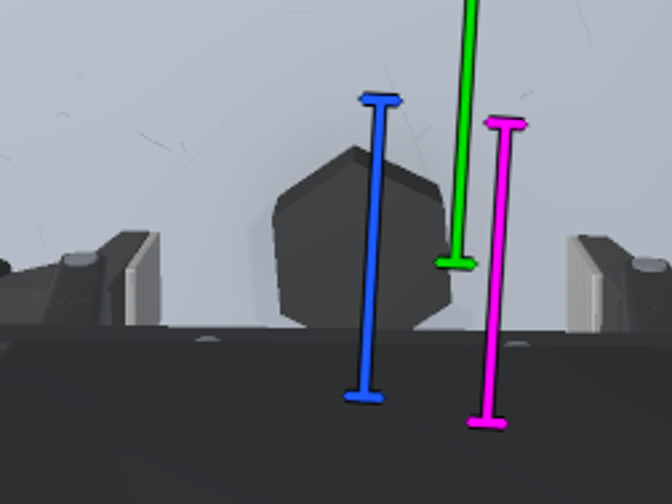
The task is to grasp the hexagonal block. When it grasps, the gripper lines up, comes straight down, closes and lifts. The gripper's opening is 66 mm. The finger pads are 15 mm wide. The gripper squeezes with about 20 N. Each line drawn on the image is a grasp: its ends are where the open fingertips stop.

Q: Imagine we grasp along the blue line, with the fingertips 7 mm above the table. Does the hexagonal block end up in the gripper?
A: Yes
